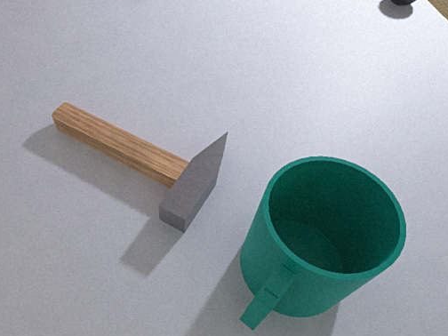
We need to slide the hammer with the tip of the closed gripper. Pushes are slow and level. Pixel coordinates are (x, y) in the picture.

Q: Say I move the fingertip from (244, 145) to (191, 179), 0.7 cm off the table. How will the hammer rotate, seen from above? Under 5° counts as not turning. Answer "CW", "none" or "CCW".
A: CCW
